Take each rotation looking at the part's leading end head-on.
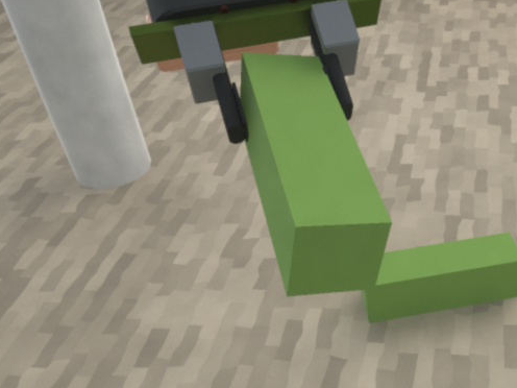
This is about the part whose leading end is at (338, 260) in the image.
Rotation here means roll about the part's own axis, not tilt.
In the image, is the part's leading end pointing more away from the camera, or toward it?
toward
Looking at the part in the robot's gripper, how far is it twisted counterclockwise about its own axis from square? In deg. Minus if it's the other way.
-12.7
